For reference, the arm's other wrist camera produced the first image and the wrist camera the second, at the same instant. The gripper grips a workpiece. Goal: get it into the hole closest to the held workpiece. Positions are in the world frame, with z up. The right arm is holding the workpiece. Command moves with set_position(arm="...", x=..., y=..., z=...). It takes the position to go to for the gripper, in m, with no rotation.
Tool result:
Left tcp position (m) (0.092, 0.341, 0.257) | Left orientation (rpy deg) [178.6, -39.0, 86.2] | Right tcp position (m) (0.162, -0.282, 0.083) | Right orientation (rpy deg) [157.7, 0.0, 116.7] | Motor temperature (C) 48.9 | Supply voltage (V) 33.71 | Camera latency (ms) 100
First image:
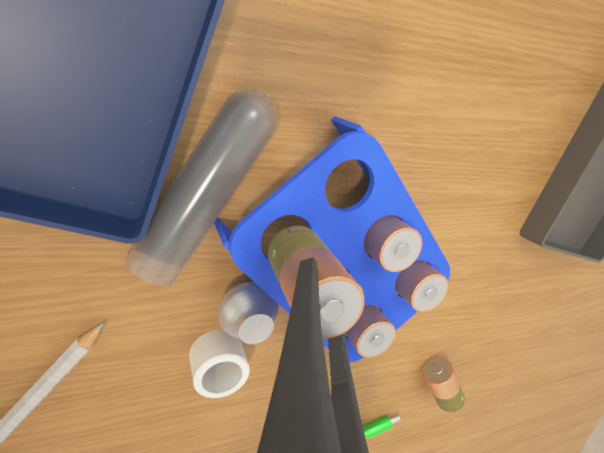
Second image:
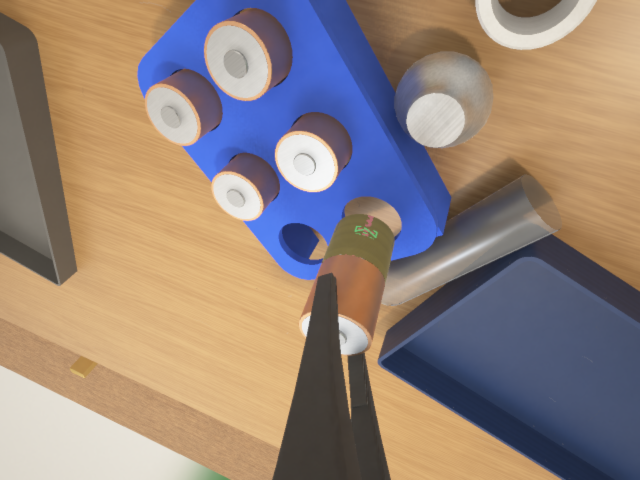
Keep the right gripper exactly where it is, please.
set_position(arm="right", x=0.162, y=-0.282, z=0.083)

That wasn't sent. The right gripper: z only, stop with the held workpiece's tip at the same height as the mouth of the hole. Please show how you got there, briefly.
Now at (0.162, -0.282, 0.083)
Move by (0.000, 0.000, -0.011)
x: 0.162 + 0.000 = 0.162
y: -0.282 + 0.000 = -0.282
z: 0.083 - 0.011 = 0.072
=> set_position(arm="right", x=0.162, y=-0.282, z=0.072)

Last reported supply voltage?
33.71 V
